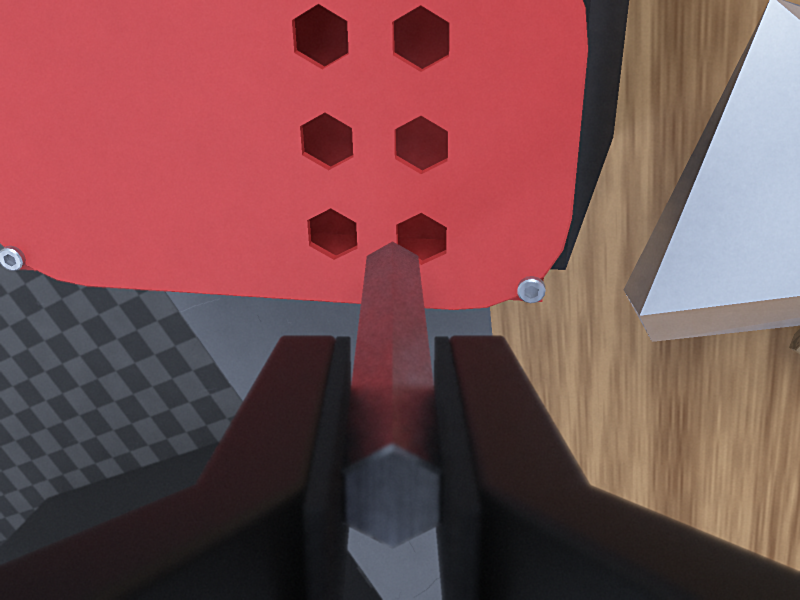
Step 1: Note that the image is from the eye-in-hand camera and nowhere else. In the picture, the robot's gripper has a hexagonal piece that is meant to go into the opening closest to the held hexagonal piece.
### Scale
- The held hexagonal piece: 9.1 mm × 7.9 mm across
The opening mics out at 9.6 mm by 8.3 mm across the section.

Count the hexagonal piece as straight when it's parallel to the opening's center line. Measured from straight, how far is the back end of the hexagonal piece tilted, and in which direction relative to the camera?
16°, toward the camera
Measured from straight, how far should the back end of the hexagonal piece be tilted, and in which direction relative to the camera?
16°, away from the camera
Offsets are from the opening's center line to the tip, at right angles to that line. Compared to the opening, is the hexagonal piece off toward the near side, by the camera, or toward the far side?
Toward the far side, 0.9 mm.
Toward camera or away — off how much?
0.9 mm away from the camera.
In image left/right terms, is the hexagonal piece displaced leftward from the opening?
Yes
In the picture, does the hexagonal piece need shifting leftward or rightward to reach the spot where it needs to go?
It needs shifting rightward.
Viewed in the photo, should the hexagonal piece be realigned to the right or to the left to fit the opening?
Right
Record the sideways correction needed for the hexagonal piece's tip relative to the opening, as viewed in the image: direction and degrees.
Right, 5°
